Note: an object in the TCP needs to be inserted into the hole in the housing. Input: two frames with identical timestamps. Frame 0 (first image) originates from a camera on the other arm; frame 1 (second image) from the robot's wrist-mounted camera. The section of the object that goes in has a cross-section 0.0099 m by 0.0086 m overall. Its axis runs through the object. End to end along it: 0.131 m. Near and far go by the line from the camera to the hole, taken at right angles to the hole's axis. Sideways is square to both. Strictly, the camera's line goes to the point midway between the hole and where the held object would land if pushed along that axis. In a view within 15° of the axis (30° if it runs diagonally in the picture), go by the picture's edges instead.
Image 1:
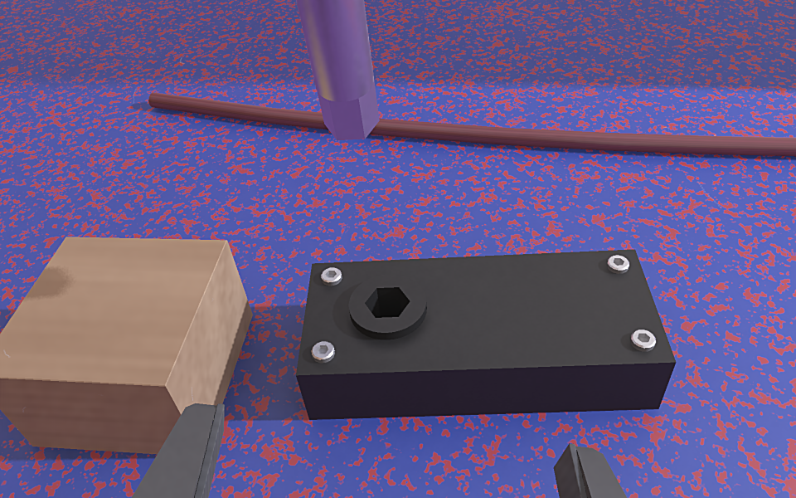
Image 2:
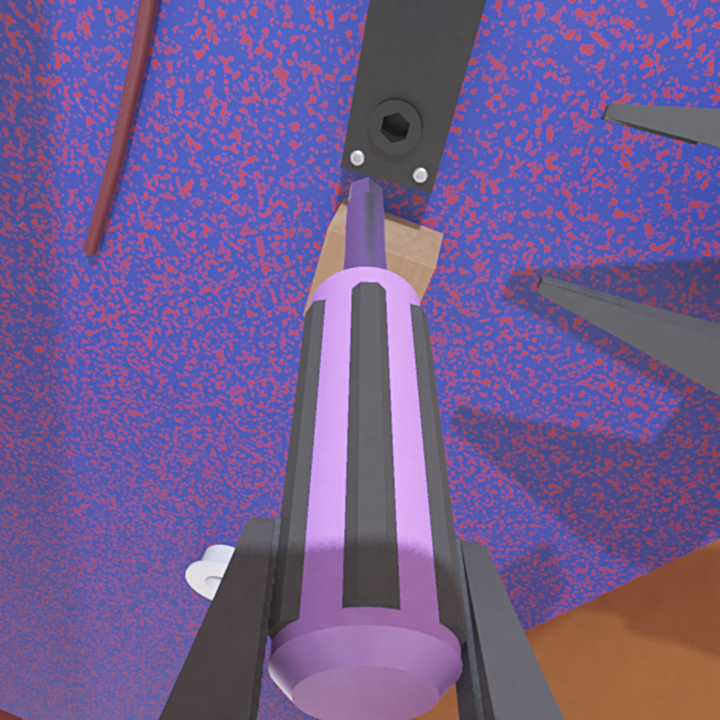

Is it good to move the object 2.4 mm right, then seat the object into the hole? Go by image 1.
Not yet. Swing the object's tail end 12 degrees away from the camera, pivoting on its tip. Then make that move, and push it straight in.
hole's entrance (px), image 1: (387, 302)
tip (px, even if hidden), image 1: (352, 124)
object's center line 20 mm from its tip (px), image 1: (335, 30)
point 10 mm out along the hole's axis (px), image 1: (383, 271)
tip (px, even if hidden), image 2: (365, 192)
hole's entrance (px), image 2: (395, 128)
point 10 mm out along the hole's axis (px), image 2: (390, 138)
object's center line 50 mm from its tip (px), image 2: (365, 297)
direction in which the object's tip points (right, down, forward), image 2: [0.00, -0.65, 0.76]
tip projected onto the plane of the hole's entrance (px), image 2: (393, 135)
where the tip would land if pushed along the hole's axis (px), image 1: (376, 302)
